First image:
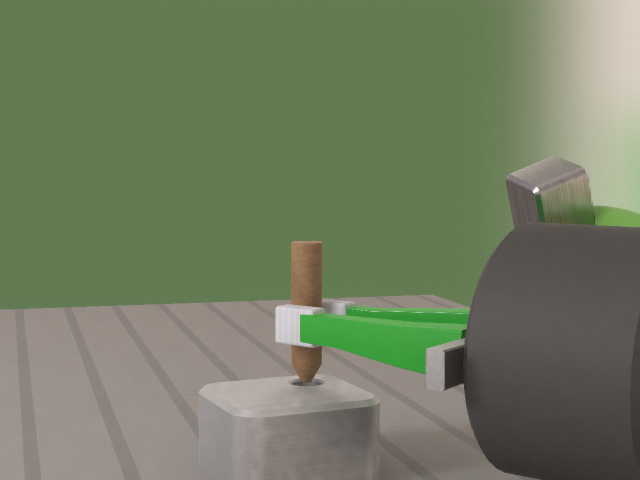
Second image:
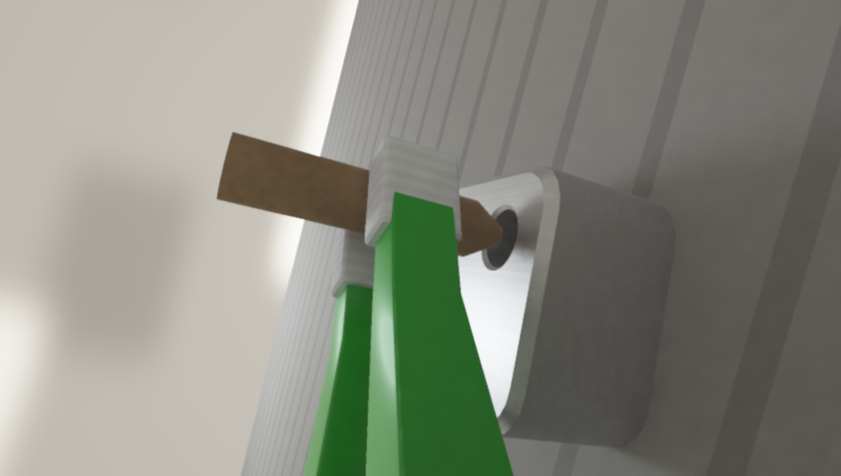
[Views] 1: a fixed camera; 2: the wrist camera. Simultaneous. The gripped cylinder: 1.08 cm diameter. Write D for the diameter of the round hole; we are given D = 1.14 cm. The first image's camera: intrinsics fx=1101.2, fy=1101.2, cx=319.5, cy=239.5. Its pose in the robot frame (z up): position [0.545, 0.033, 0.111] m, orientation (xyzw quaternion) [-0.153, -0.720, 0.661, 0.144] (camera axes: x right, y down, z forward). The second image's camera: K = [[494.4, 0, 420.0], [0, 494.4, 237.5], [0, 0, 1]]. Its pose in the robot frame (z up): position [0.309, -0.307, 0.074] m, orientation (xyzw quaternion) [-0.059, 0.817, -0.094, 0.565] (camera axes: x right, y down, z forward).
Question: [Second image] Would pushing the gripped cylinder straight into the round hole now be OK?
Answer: Yes. It's lined up and straight, so push it straight in.
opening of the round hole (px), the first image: (306, 382)
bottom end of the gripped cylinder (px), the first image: (306, 381)
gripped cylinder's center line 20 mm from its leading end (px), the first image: (306, 325)
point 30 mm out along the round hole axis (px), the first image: (306, 297)
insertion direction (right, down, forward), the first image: [0.00, 1.00, 0.08]
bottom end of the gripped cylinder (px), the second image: (498, 236)
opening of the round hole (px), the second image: (498, 237)
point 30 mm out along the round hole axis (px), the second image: (346, 198)
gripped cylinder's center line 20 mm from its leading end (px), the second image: (400, 211)
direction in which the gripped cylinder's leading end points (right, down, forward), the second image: [0.91, 0.22, 0.34]
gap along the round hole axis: 0.2 mm
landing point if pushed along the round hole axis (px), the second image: (498, 236)
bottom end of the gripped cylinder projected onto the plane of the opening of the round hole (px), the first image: (306, 382)
